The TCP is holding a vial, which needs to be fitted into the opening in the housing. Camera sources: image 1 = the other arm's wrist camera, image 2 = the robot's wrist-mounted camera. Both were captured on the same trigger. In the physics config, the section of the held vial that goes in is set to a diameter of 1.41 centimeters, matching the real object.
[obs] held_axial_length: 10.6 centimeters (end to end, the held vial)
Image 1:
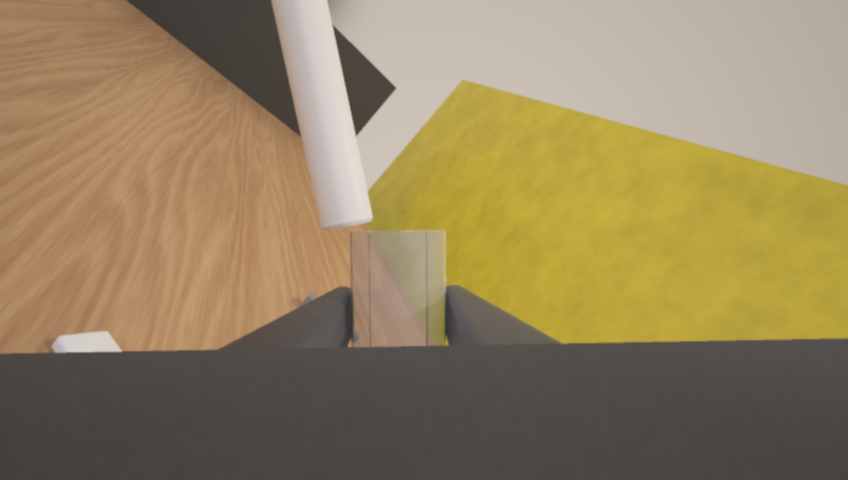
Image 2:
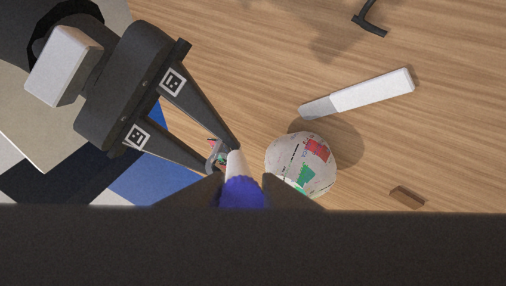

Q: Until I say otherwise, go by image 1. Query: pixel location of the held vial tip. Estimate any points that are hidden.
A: (348, 226)
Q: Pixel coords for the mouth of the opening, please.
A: (397, 231)
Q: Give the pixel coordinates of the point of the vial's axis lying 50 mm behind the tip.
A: (308, 41)
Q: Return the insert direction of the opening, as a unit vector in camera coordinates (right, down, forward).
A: [0.01, 1.00, 0.04]
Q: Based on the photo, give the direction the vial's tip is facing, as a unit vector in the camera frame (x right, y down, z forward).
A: [0.20, 0.98, 0.07]
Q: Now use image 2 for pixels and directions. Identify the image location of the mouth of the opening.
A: (221, 167)
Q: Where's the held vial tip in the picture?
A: (236, 158)
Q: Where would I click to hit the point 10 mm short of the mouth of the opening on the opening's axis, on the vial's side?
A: (219, 172)
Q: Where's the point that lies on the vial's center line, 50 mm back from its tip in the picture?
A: (238, 172)
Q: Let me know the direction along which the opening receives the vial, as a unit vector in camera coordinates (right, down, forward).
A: [0.00, -0.28, 0.96]
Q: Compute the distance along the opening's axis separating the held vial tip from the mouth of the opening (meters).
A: 0.001 m
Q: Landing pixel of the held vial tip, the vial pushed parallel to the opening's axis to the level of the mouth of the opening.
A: (236, 157)
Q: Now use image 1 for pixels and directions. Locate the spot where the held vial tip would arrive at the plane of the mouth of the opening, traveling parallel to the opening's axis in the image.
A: (348, 231)
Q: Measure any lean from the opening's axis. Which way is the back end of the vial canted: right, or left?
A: It's canted left.
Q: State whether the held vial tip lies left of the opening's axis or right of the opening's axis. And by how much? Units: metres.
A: left, 0.013 m
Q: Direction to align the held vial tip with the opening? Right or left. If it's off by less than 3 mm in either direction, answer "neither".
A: right
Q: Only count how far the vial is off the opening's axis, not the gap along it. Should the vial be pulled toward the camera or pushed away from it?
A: pulled
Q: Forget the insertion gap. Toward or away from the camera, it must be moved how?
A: Toward the camera
